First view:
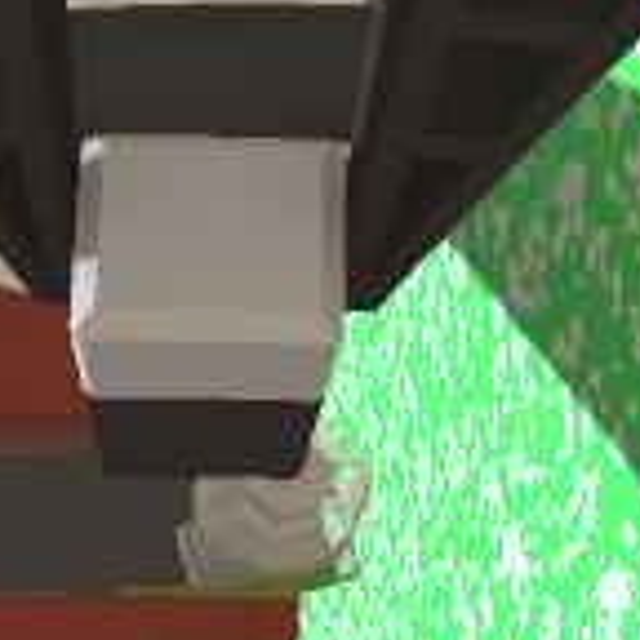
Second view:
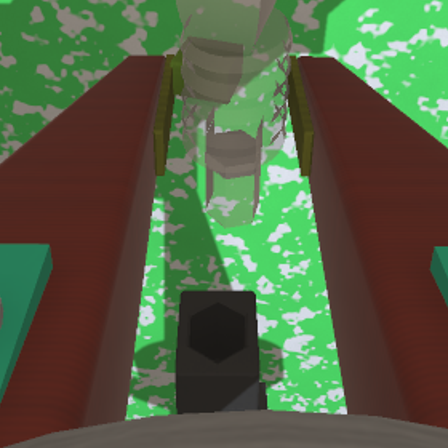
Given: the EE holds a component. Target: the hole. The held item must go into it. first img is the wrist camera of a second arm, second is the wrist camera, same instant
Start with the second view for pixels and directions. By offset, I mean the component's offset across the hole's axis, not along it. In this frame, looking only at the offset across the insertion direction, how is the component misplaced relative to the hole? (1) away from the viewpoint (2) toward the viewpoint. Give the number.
1
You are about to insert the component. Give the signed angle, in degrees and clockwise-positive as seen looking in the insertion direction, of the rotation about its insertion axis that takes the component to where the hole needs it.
-17°
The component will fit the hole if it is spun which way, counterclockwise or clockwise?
counterclockwise
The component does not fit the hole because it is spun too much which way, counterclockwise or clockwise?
clockwise
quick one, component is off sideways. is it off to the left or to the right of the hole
to the right
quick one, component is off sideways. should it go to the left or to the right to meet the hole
to the left
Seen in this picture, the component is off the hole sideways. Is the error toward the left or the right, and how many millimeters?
Toward the right, 2.5 mm
